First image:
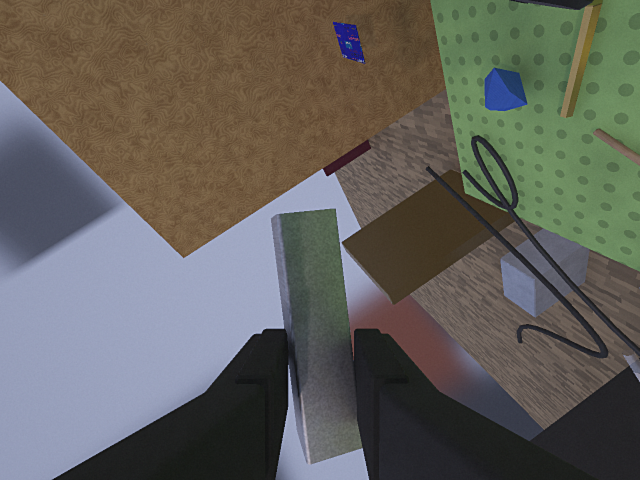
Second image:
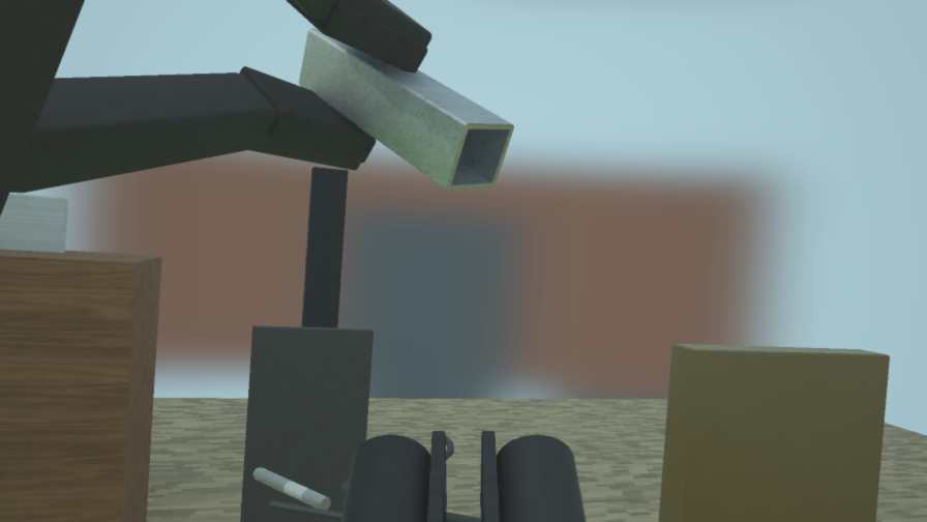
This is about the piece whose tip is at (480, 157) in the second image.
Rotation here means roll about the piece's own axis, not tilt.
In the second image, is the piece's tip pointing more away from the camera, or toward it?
toward

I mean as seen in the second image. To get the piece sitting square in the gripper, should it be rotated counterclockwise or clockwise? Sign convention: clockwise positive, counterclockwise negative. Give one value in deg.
14

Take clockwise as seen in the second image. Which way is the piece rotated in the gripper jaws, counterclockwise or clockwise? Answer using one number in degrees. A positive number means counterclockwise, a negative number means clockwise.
14
